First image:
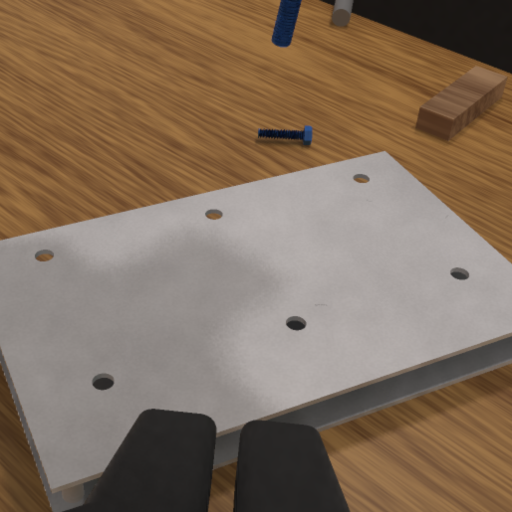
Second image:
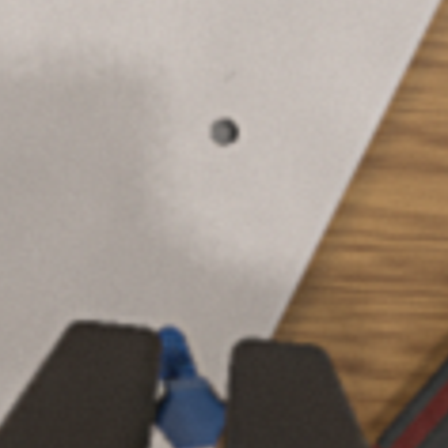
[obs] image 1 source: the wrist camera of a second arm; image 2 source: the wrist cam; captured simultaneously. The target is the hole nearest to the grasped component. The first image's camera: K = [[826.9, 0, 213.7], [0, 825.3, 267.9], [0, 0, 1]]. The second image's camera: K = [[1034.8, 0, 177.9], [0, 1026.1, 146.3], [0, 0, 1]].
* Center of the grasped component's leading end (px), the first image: (280, 42)
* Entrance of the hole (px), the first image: (296, 323)
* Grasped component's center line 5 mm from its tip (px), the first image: (286, 19)
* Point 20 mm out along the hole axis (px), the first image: (303, 264)
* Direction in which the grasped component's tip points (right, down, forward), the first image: [-0.16, 0.67, 0.72]
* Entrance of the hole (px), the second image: (224, 132)
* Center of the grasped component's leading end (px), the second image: (168, 341)
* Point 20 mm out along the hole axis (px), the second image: (223, 151)
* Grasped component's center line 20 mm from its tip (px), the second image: (193, 421)
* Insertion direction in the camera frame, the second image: [0.05, -0.18, 0.98]
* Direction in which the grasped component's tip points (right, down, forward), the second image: [-0.12, -0.19, 0.97]
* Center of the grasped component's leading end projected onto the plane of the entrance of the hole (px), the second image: (194, 186)
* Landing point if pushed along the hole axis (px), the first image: (254, 333)
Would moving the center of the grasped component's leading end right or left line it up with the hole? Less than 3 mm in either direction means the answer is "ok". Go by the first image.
Right
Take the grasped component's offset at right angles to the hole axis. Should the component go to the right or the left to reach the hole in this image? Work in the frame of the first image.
The right
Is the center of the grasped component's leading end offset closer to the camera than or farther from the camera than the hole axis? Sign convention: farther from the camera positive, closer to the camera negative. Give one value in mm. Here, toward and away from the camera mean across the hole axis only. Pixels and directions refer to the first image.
-5.7
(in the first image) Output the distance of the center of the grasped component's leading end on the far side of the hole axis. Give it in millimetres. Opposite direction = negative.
-5.7
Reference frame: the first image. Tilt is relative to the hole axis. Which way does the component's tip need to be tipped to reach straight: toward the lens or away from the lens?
Toward the lens, by 6°.
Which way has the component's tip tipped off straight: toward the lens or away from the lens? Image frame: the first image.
Away from the lens, by 6°.
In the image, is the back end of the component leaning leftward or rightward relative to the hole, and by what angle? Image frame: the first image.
Rightward, 8°
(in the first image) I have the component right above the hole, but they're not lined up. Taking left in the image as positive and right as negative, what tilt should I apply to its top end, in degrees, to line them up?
8°
